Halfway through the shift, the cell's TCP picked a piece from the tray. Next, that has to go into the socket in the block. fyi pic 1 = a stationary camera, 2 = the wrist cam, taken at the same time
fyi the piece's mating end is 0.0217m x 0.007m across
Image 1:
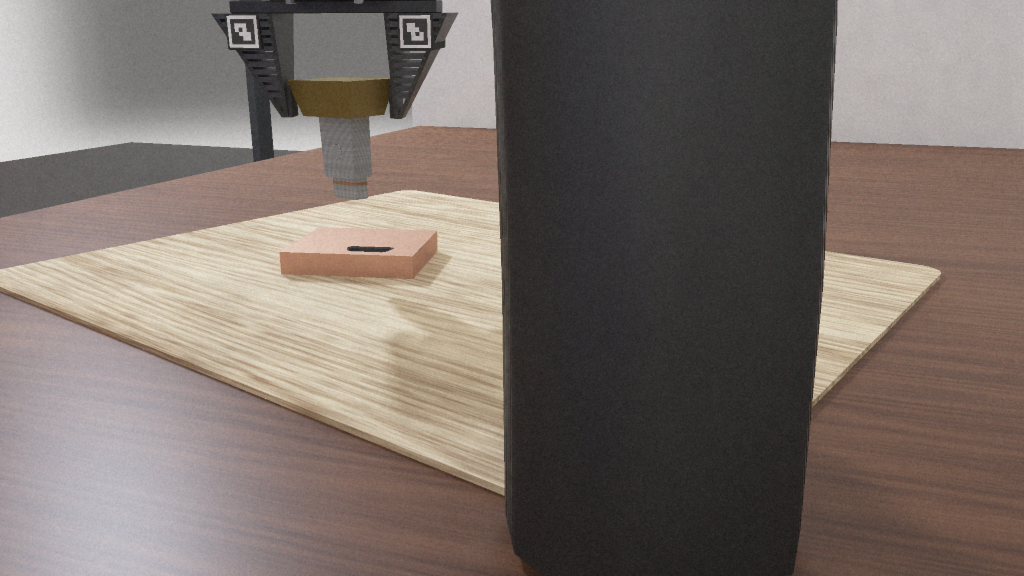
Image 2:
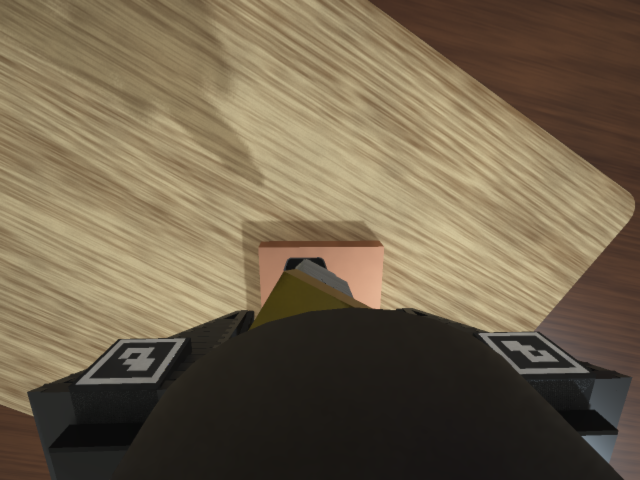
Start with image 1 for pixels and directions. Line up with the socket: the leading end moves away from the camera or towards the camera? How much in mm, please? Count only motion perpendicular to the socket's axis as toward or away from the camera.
away, 6.5 mm
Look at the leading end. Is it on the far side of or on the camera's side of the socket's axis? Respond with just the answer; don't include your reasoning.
camera's side
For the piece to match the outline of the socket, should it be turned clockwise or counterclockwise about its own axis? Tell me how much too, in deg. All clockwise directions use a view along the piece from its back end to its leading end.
counterclockwise, 30 deg
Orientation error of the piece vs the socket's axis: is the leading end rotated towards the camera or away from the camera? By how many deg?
0 deg
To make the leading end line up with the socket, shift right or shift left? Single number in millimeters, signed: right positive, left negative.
8.6
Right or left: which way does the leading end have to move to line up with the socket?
right
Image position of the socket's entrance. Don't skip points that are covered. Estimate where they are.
(369, 249)
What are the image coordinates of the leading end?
(350, 197)
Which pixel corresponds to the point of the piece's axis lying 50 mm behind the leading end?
(342, 100)
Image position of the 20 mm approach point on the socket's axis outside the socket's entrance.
(367, 213)
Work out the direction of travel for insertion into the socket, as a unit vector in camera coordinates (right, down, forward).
[0.00, 0.96, 0.29]
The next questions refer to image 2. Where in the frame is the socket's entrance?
(305, 266)
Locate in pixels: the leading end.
(317, 272)
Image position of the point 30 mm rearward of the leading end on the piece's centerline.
(321, 300)
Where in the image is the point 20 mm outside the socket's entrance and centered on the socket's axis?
(305, 280)
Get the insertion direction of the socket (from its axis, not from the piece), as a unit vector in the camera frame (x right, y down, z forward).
[-0.04, -0.28, 0.96]
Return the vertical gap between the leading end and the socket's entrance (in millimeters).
30.1 mm
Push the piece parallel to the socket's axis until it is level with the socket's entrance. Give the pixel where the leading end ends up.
(315, 252)
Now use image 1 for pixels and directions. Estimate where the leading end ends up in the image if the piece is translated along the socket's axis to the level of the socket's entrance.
(353, 252)
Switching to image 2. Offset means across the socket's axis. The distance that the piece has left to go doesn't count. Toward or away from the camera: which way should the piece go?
Away from the camera
